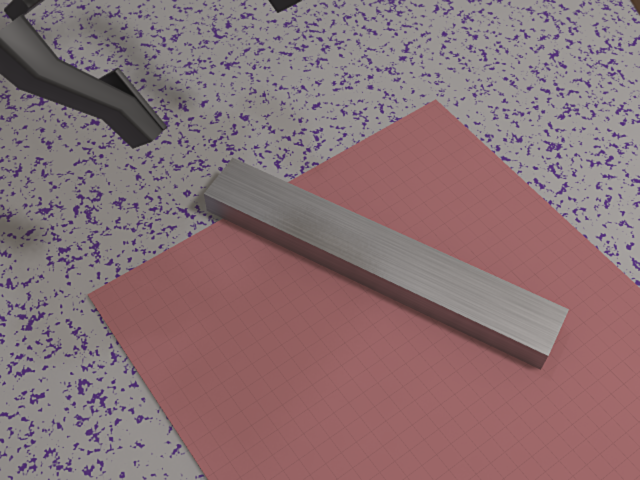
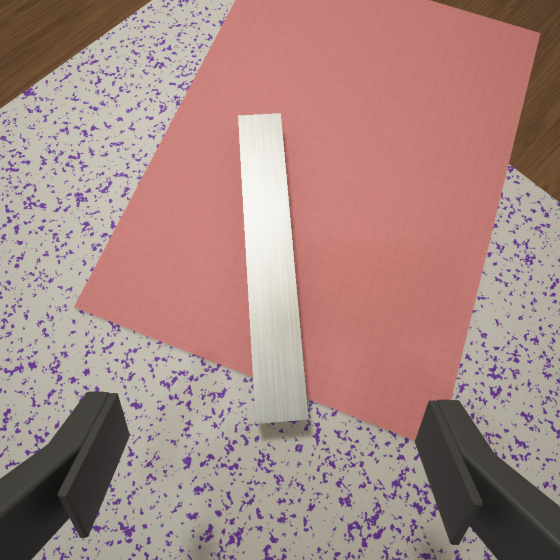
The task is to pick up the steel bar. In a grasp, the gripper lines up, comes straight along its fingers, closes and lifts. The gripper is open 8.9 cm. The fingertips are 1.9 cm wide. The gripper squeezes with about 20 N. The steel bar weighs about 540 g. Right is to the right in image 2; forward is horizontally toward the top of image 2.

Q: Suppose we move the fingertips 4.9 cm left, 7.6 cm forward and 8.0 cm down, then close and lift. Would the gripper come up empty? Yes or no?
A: Yes

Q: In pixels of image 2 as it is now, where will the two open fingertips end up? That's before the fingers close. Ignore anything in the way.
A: (108, 255) and (266, 259)

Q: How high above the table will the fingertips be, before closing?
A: 1.3 cm

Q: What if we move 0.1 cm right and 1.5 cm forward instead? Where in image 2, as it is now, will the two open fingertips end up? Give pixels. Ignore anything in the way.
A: (132, 362) and (418, 369)

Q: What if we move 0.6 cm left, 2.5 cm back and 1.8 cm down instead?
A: (119, 488) and (387, 494)

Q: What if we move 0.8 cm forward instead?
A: (127, 385) and (418, 392)

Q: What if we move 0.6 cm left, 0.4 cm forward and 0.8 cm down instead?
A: (118, 399) and (392, 405)

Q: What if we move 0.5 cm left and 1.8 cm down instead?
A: (131, 409) and (386, 415)

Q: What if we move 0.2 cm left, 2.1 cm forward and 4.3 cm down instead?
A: (164, 351) and (371, 356)
